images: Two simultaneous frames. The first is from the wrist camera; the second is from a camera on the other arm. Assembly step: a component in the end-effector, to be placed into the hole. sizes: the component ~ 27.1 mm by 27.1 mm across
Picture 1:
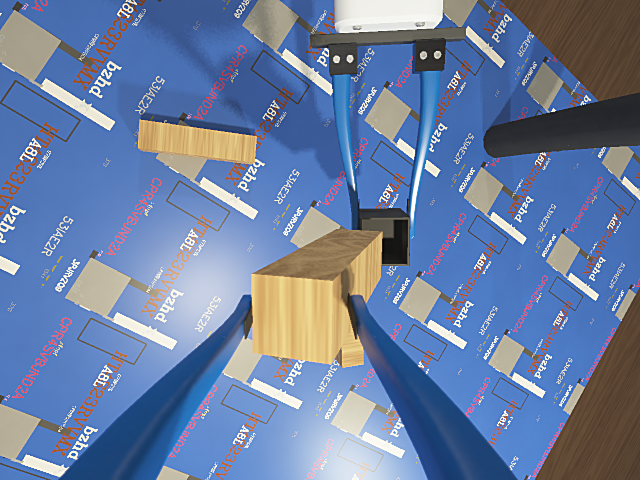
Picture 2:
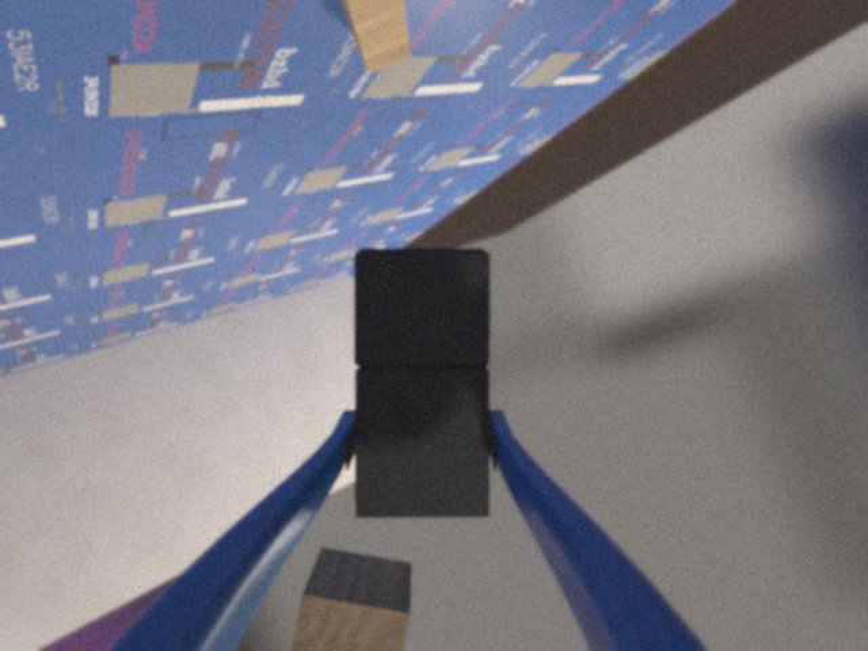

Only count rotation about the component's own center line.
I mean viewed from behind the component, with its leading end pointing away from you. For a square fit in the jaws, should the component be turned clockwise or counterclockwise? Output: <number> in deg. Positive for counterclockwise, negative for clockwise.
0

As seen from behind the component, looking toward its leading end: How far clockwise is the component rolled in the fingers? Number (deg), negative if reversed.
0
